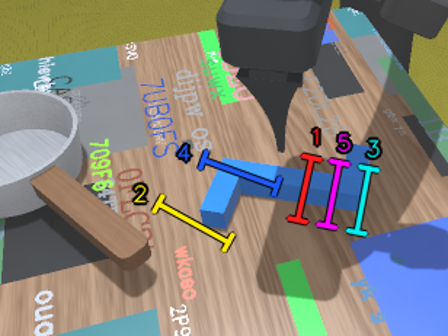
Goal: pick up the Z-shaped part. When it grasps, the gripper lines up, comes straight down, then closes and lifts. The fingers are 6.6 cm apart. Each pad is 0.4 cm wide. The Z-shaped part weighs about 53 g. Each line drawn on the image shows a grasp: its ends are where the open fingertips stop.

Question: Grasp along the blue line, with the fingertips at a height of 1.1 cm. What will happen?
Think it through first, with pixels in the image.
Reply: Open fingertips: [203, 159] and [276, 186]
Way in: a finger hits the Z-shaped part at [277, 179].
Answer: A finger hits the Z-shaped part on the way in.
